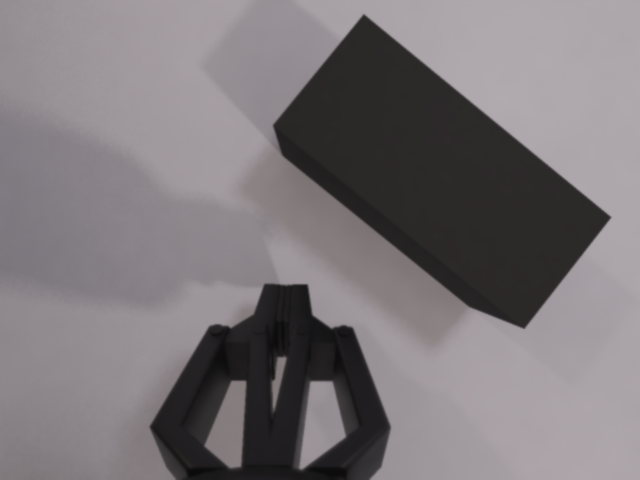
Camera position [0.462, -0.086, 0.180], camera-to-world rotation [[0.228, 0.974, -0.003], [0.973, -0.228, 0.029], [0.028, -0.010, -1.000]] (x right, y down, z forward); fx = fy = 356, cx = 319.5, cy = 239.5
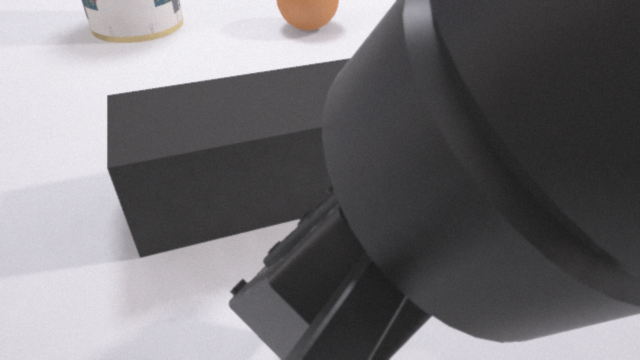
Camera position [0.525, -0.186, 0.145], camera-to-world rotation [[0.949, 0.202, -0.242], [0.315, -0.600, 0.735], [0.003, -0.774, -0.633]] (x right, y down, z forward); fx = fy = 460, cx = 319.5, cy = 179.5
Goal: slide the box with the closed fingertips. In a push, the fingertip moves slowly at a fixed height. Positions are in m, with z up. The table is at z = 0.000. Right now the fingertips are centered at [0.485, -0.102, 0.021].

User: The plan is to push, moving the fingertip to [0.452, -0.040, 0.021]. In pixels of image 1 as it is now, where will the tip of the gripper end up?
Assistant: [405, 198]

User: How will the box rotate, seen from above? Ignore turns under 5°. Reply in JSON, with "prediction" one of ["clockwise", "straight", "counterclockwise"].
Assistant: {"prediction": "straight"}
